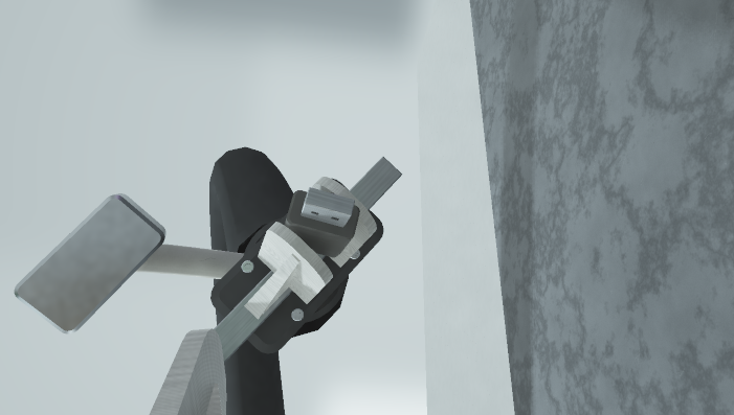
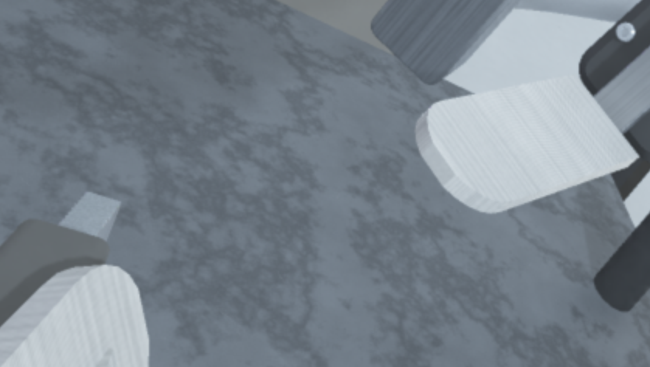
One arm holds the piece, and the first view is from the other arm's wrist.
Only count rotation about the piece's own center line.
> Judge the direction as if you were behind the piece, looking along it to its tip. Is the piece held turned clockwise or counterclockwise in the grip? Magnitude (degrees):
clockwise, 28.6°

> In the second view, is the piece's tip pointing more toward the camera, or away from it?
away

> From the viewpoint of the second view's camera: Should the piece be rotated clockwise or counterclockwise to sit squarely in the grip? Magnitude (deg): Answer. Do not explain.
counterclockwise, 28.6°

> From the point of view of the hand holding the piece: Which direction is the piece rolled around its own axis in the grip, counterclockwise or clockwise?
clockwise
